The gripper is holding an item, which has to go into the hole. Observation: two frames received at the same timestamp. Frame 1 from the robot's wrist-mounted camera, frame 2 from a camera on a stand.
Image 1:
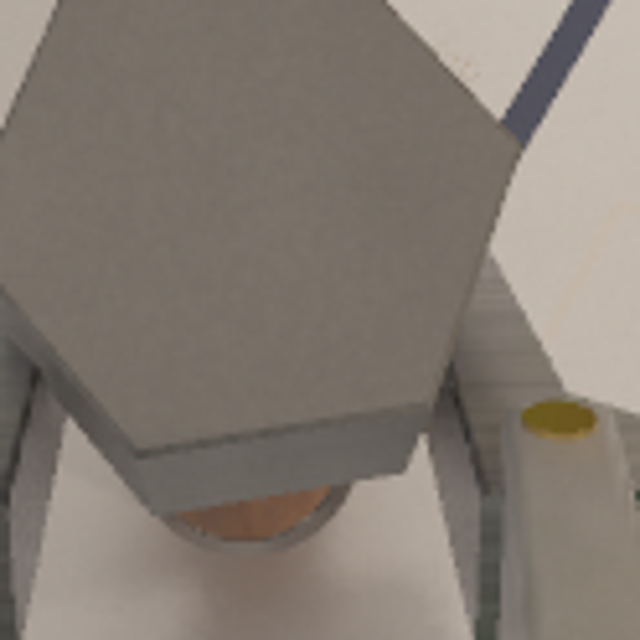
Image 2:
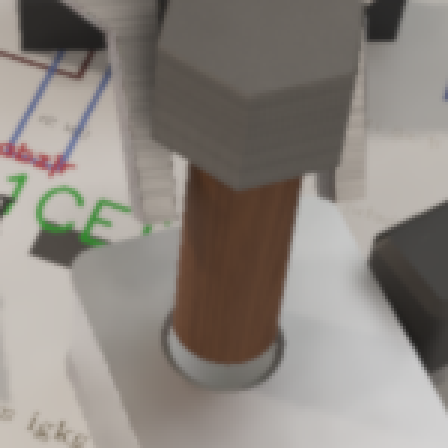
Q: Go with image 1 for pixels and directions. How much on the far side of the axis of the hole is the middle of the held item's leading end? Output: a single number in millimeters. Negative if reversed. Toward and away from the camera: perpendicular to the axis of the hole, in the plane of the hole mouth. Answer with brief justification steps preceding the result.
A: Image 1: leading end at (242, 445), hole at (245, 443)
Image 2: leading end at (224, 330), hole at (222, 340)
Let g be the gap along the axis, d the offset away from image 1's camera, and s the offset to the right in image 1
s ≈ -0.2 mm
In image 1 it looks -0.2 mm out along the axis: 0.31 g + 0.95 d = -0.2
In image 2 it looks 1.8 mm out along the axis: 0.56 g - 0.77 d - 0.31 s = 1.8
Solving: g = 1.9 mm, d = -0.8 mm
Answer: -0.8

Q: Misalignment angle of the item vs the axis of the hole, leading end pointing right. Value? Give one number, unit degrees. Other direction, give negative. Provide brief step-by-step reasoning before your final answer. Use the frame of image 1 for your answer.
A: Leading end at (242, 445)
50 mm back along its center line: (241, 312)
If it were straight, that would be at (239, 247)
The difference has a component of 1.1 px right
At about 12.72 px/mm, that's 1.1 / 12.72 = 0.1 mm
Its back end leans asin(0.1 / 50) = 0° that way
Answer: 0

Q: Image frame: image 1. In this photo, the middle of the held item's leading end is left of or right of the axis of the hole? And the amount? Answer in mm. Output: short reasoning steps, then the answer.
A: Leading end at (242, 445), hole at (245, 443)
Gap along the axis ≈ 2.0 mm
Pushed straight in, it lands at (243, 451)
Its miss has a component of 2.2 px left
Scale that way ≈ 9.46 px/mm
Offset = 2.2 / 9.46 = 0.2 mm
Answer: left, 0.2 mm

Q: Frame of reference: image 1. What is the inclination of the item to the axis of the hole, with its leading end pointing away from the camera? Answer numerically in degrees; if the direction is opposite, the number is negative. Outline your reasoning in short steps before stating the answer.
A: If it were straight, the item would be seen about 18° from end-on
It's seen about 12° from end-on
Its back end leans 18 - 12 = 6° towards the camera, so its leading end points away from the camera
Answer: 6
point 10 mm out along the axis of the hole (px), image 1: (244, 412)
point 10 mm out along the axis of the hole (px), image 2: (228, 311)
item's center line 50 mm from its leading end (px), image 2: (248, 146)
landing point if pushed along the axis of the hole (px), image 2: (223, 336)

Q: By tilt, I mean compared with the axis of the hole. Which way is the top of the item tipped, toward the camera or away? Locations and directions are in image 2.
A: away
